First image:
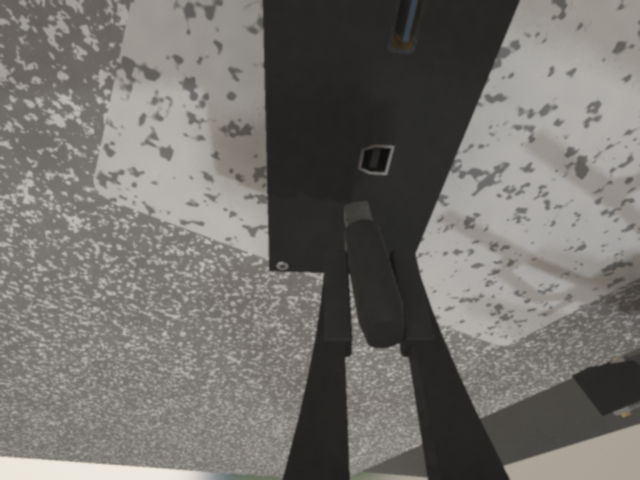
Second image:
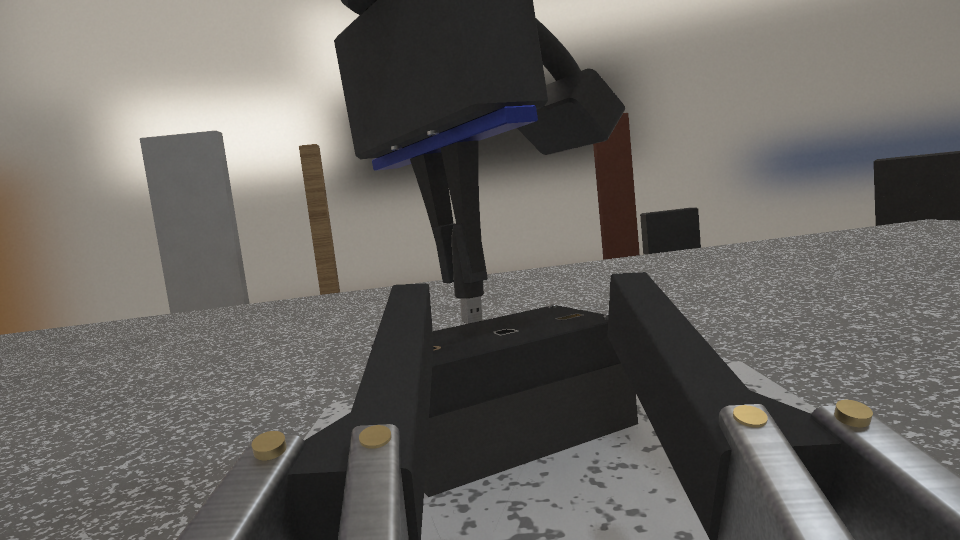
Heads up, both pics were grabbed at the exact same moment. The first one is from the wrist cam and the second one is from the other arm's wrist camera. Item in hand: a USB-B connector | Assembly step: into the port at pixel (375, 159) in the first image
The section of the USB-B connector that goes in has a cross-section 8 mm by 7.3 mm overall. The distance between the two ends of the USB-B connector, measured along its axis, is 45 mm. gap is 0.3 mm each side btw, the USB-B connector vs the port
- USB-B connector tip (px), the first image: (355, 211)
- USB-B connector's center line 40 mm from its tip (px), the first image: (380, 315)
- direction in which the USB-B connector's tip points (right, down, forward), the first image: [-0.07, -0.67, 0.74]
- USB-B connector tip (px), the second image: (470, 321)
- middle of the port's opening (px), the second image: (504, 331)
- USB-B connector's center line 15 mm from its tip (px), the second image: (469, 289)
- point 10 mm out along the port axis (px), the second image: (502, 311)
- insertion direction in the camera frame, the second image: [0.11, 0.99, 0.12]
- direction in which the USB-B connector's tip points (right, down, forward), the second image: [0.05, 0.99, 0.13]
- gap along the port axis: 7.3 mm
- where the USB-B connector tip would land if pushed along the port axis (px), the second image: (472, 336)
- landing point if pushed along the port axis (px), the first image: (353, 197)
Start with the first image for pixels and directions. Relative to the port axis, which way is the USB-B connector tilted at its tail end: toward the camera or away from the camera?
toward
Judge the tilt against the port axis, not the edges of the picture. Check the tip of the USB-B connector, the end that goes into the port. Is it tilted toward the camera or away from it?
Away from it
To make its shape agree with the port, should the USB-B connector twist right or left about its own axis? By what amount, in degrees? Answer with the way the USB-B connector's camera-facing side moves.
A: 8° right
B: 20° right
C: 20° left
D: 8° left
A
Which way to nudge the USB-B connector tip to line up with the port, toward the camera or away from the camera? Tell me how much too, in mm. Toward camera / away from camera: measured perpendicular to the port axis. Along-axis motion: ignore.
toward, 12.4 mm
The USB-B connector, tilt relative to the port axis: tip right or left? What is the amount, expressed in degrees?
left, 3°
